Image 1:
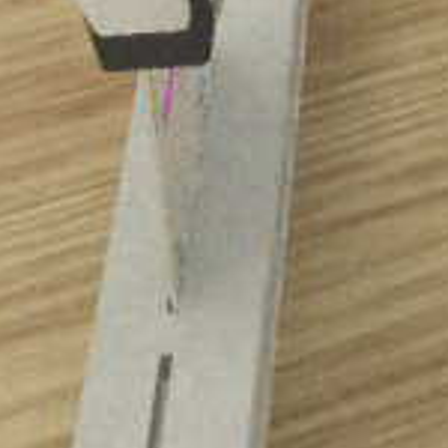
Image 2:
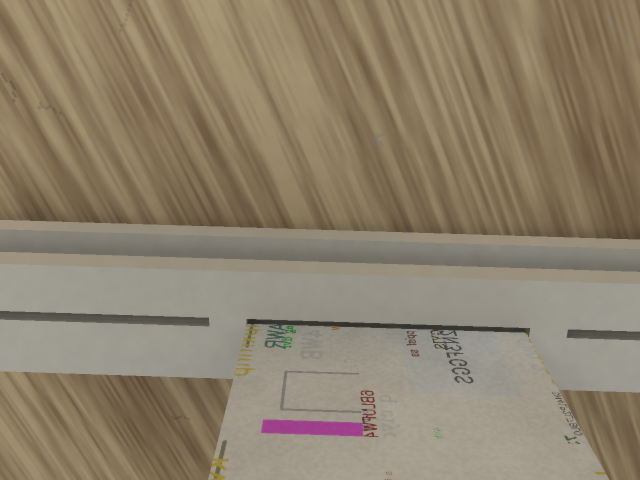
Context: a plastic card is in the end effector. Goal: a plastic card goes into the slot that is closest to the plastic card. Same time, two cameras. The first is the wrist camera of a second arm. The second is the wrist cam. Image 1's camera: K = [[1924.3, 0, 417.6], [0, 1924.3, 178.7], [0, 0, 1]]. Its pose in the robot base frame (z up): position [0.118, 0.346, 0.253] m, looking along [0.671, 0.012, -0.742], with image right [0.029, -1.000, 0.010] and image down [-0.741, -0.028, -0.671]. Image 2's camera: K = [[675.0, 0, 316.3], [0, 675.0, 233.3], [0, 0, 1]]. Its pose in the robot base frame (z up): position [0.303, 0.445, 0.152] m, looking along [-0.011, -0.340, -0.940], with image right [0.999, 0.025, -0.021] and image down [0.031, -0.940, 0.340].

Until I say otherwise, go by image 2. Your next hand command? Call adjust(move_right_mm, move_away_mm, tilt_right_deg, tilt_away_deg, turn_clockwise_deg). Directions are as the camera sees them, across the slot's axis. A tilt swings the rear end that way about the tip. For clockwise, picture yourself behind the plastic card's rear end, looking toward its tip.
adjust(0.4, -0.3, 0, 0, 0)
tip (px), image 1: (195, 172)
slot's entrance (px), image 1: (193, 171)
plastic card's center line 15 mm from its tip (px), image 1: (187, 103)
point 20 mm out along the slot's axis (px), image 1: (182, 79)
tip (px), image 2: (386, 329)
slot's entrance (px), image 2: (387, 327)
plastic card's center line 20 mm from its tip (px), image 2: (395, 386)
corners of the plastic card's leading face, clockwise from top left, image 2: (254, 323), (518, 332), (518, 336), (254, 327)
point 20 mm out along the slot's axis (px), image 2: (397, 384)
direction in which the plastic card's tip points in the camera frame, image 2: [0.02, -0.34, 0.94]
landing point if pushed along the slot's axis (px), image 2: (386, 329)
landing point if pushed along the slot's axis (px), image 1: (195, 173)
